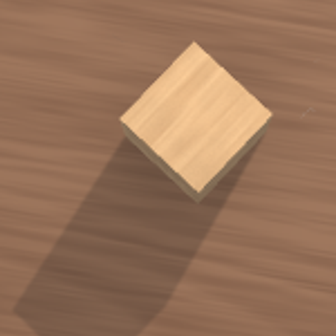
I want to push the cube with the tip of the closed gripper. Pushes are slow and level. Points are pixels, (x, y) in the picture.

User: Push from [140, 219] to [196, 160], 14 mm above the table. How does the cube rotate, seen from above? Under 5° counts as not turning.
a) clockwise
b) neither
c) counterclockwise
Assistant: c
